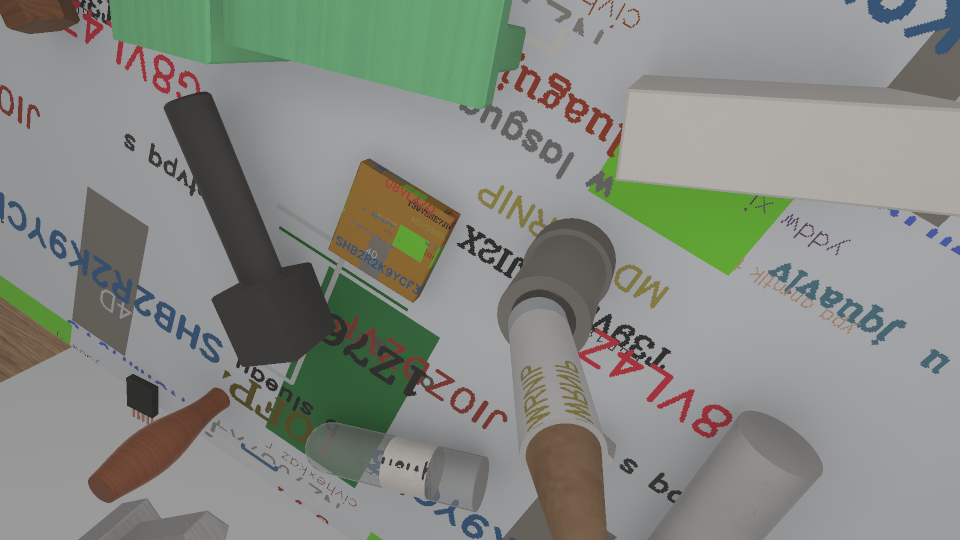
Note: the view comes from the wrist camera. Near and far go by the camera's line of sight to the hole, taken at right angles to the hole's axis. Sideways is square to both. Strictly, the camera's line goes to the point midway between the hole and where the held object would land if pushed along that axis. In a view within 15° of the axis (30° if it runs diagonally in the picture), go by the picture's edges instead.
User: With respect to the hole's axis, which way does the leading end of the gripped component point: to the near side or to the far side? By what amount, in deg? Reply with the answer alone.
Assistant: 8° to the far side
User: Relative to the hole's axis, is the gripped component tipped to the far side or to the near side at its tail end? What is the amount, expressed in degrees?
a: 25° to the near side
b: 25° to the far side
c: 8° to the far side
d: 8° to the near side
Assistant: d
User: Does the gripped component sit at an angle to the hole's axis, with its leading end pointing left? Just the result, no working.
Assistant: Yes
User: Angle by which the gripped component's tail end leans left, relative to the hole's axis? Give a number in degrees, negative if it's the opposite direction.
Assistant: -16
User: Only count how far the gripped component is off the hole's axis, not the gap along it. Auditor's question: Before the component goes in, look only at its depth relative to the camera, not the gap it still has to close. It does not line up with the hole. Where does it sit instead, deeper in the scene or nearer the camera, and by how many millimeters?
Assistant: Nearer the camera, 3 mm
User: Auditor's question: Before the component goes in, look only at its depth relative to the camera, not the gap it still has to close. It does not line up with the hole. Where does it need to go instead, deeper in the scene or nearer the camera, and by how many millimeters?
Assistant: Deeper in the scene, 3 mm
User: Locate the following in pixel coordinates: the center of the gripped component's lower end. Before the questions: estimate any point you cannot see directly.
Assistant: (537, 322)
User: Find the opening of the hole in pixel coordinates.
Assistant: (542, 320)
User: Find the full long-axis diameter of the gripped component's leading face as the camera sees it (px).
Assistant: 52
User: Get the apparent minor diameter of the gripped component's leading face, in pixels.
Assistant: 46
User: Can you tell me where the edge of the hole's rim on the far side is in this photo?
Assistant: (530, 345)
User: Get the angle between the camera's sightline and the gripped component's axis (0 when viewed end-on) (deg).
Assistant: 27
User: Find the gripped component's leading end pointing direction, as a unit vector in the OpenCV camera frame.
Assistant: [0.00, -0.36, 0.93]
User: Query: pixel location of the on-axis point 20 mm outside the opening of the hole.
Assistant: (526, 353)
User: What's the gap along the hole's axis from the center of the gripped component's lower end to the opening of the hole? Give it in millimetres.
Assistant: 8 mm
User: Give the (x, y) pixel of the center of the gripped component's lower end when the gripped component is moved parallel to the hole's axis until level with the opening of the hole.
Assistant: (543, 309)
